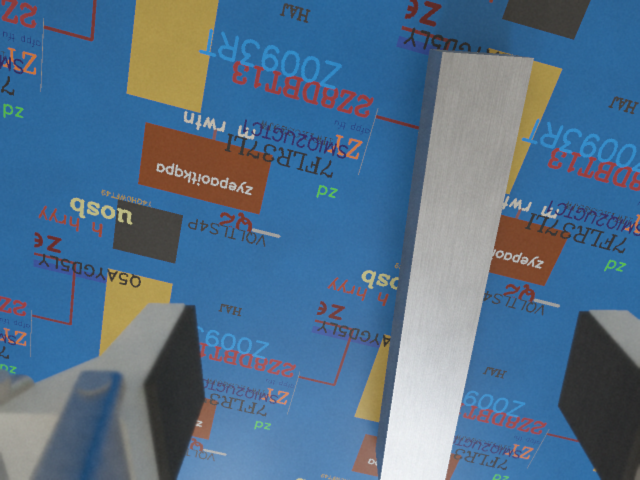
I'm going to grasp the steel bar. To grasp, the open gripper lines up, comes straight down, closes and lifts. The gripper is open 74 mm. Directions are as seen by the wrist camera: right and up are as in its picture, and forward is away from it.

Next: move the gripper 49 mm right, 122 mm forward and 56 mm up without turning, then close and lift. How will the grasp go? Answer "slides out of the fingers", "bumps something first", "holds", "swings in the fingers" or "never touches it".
swings in the fingers

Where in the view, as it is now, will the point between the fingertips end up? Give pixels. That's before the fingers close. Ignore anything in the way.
[458, 166]

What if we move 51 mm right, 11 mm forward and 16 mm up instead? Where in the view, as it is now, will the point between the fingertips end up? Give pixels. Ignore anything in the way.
[601, 274]

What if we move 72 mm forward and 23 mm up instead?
[356, 242]

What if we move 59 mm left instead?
[91, 356]

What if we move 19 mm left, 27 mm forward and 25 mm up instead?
[296, 233]
